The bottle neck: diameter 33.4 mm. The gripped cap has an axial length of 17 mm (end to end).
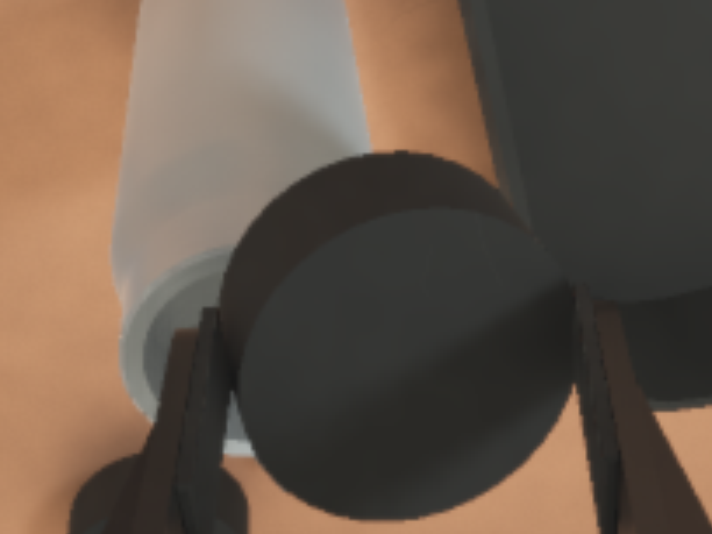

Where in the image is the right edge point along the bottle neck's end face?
x=381, y=341
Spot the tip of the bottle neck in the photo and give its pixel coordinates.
x=254, y=356
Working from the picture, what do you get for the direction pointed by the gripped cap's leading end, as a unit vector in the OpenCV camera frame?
[-0.30, -0.32, 0.90]
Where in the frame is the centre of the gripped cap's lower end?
x=379, y=300
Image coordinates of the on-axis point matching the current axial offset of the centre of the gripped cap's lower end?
x=255, y=382
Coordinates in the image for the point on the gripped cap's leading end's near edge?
x=365, y=152
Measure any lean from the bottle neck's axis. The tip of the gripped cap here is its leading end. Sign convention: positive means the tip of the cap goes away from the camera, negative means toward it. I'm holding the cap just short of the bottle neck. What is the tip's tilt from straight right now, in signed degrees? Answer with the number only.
7
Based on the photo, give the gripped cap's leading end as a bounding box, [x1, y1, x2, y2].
[217, 150, 532, 440]
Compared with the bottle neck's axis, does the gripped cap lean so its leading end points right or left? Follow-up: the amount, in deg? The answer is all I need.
Left, 9°
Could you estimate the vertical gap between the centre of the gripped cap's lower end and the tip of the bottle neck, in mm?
5.1 mm
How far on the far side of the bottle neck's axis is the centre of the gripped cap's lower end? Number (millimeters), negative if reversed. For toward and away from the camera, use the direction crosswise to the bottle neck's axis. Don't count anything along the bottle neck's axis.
-10.2
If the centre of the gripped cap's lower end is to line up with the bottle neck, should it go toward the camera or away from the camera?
Away
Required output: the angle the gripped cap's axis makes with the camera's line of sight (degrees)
31°
